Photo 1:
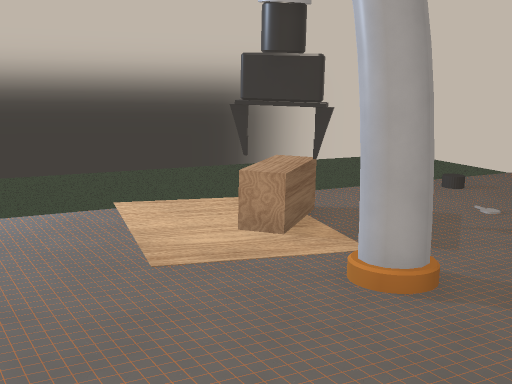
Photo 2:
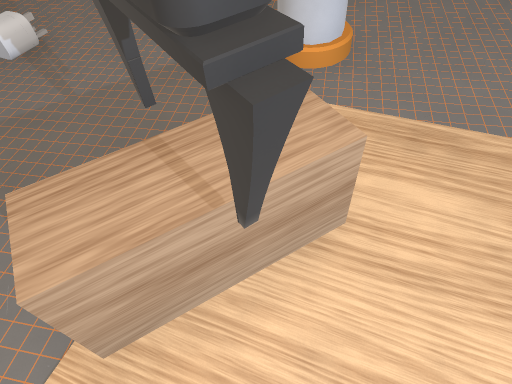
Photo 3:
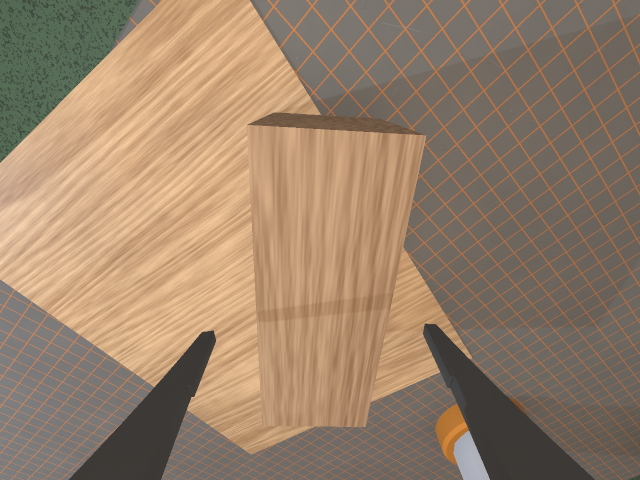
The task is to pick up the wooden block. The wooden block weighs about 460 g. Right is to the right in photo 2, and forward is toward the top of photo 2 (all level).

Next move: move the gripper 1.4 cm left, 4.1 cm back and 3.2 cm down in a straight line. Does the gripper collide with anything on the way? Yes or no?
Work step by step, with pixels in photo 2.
Path of the gripper's tip: [190, 153] to [162, 268]
Height above the table: 8.5 cm to 5.3 cm
After 2.5 cm, a finger hits the wooden block at [130, 145].
Answer: Yes
